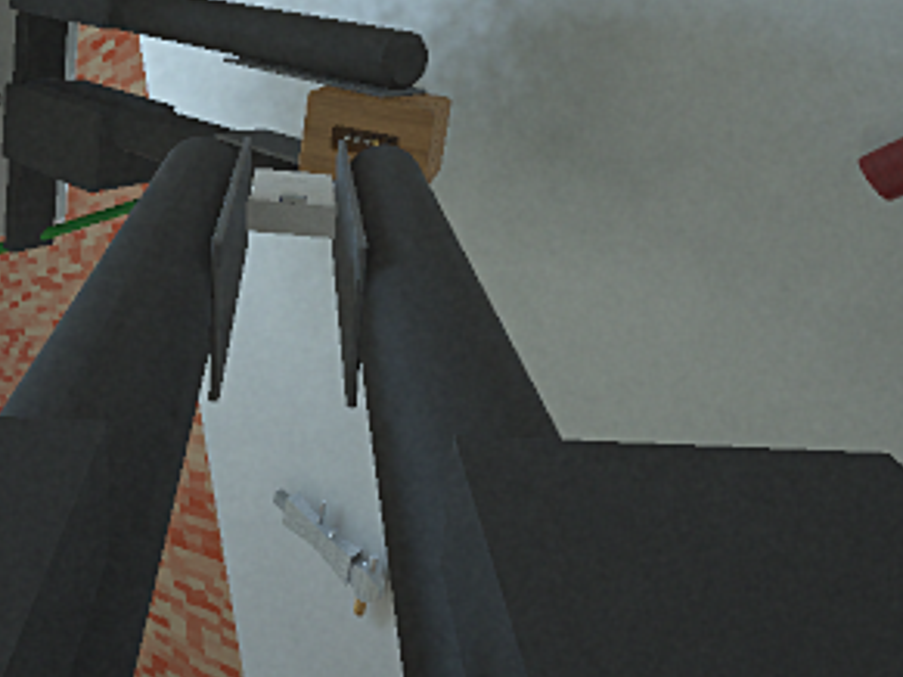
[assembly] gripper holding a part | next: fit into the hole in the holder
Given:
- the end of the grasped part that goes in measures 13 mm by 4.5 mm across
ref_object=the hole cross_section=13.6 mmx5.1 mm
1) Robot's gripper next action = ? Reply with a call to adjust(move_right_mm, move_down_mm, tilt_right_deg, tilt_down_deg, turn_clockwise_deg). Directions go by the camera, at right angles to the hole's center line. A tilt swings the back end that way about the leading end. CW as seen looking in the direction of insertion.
adjust(6.4, -3.4, -18, -4, 2)
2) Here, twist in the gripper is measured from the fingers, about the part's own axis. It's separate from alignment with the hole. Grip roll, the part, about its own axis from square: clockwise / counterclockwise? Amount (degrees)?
Clockwise, 2°
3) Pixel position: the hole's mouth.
[364, 143]
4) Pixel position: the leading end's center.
[292, 184]
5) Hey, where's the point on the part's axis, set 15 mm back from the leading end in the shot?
[291, 213]
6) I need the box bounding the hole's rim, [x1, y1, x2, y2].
[329, 124, 400, 162]
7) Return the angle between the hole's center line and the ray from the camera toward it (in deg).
17°
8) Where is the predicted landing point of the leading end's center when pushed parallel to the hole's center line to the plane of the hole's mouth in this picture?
[332, 158]
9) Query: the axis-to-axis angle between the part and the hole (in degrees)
18°
